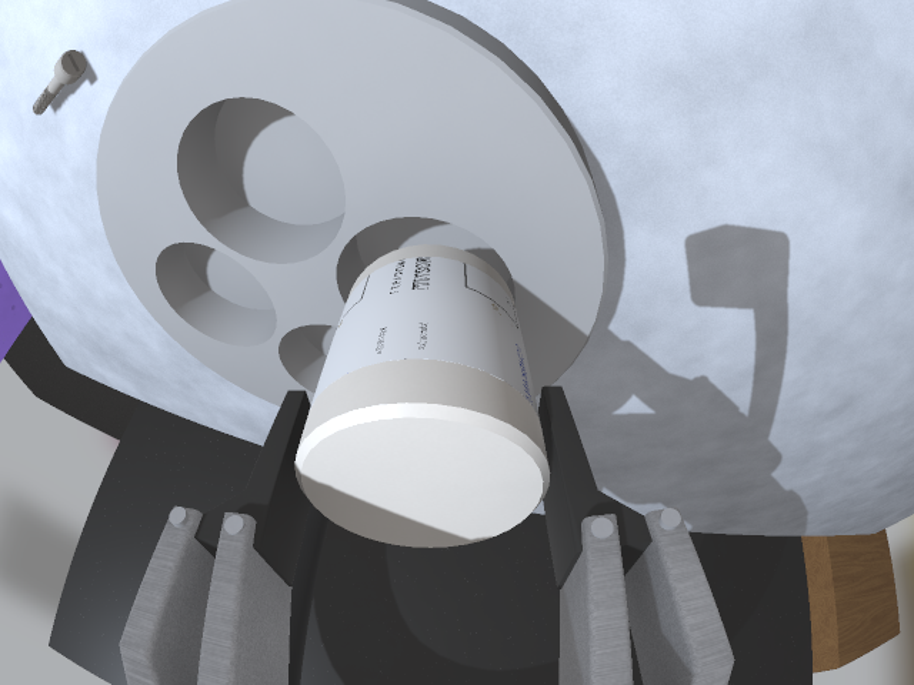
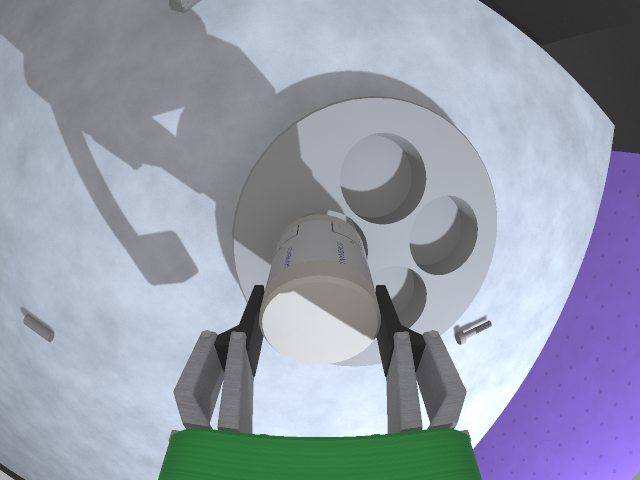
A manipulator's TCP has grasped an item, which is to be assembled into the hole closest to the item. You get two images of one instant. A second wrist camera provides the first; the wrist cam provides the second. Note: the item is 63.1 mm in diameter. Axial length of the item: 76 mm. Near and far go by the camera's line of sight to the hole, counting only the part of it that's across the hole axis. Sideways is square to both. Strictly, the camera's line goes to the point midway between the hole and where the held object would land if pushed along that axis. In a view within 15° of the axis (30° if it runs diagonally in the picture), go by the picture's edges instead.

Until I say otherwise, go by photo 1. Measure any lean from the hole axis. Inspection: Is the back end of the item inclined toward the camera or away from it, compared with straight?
The back end is inclined 14° toward the camera.
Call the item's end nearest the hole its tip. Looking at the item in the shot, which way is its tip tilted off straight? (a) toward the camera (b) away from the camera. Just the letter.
b
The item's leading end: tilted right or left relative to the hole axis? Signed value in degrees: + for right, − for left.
-5
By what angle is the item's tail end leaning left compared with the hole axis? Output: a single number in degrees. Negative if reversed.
-5
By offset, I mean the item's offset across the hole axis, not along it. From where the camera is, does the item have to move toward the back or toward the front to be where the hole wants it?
front
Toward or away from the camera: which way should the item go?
Toward the camera
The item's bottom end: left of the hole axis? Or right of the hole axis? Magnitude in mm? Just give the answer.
right, 5.1 mm
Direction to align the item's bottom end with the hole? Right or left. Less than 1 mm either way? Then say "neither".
left
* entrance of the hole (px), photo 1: x=423, y=293
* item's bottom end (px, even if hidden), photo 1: x=430, y=319
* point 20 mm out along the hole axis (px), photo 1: x=413, y=332
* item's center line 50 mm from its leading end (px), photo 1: x=425, y=420
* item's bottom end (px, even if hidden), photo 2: x=319, y=253
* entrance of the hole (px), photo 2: x=323, y=256
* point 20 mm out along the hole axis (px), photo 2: x=328, y=265
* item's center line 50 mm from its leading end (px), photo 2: x=319, y=297
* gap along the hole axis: 8.6 mm
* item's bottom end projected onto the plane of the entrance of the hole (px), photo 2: x=318, y=250
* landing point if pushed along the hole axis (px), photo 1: x=434, y=303
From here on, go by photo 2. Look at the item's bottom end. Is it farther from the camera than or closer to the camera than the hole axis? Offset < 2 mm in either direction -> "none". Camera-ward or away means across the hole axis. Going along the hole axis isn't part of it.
closer
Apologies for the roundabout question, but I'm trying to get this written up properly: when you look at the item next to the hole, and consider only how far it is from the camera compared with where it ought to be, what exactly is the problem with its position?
It's too close to the camera
